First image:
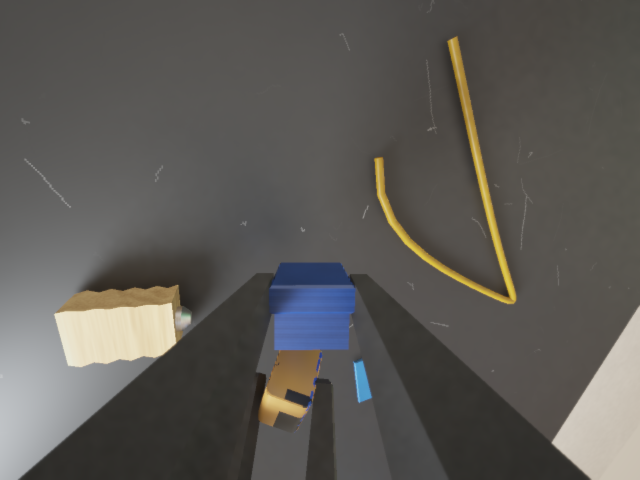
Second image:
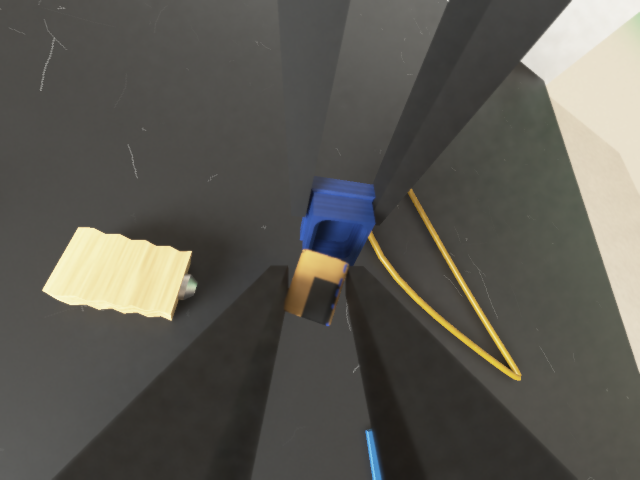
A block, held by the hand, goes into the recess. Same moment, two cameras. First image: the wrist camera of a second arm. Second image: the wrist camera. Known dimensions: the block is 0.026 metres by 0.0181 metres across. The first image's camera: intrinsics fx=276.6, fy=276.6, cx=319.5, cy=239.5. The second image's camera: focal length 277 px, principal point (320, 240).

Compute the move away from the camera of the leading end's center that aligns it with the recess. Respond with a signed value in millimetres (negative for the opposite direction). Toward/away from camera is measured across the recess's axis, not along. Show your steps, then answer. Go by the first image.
The first image: leading end at (296, 369), recess at (310, 327)
The second image: leading end at (326, 261), recess at (335, 244)
Let g be the gap along the axis, d the offset away from the first image's camera, and s the offset to the right in the first image
s ≈ -5.7 mm
In the first image it looks 15.7 mm out along the axis: 0.9 g - 0.43 d - 0.01 s = 15.7
In the second image it looks 6.7 mm out along the axis: 0.8 g + 0.58 d + 0.16 s = 6.7
Solving: g = 14.3 mm, d = -6.5 mm
Answer: 6.5
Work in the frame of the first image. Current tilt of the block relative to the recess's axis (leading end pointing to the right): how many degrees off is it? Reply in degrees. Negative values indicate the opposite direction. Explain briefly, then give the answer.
Leading end at (296, 369)
20 mm back along its center line: (286, 393)
If it were straight, that would be at (296, 413)
The difference has a component of 11.1 px to the left
At about 2.36 px/mm, that's 11.1 / 2.36 = 4.7 mm
Its rear end leans asin(4.7 / 20) = 14° that way, so its leading end points to the right
Answer: 14
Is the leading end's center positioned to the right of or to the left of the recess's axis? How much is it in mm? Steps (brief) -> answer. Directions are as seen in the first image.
Leading end at (296, 369), recess at (310, 327)
Gap along the axis ≈ 14.3 mm
Pushed straight in, it lands at (296, 335)
Its miss has a component of 14.1 px to the left
Scale that way ≈ 2.46 px/mm
Offset = 14.1 / 2.46 = 5.7 mm
Answer: 5.7 mm left
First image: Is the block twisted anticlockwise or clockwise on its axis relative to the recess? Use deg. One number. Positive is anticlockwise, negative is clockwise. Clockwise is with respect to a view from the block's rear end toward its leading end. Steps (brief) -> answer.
Across its leading end, its midline runs from (276, 361) to (317, 376)
Matched to the recess, that would run from (275, 365) to (317, 372)
So it's rolled about 10° anticlockwise
Answer: 10
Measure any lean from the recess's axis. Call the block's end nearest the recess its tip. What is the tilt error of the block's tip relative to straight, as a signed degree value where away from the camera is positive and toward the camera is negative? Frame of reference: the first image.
-28°
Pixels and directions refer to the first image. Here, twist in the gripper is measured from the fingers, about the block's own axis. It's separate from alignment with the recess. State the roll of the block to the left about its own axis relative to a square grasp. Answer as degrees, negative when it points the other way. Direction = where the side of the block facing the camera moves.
4
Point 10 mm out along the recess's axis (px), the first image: (310, 350)
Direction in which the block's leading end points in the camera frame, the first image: [0.27, -0.79, -0.55]
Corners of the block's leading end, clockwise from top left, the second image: (303, 247), (348, 262), (346, 271), (309, 260)
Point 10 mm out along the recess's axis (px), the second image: (336, 262)
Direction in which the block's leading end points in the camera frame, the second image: [0.32, -0.92, 0.22]
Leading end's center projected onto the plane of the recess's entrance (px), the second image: (326, 234)
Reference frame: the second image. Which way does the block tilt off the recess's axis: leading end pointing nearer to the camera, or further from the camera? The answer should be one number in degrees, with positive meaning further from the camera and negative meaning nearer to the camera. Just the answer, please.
-24
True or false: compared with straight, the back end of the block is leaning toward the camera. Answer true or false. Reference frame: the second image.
false
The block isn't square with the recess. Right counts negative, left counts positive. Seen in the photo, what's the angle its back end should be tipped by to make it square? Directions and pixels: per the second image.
-20°
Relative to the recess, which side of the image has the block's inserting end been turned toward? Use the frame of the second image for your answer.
Right
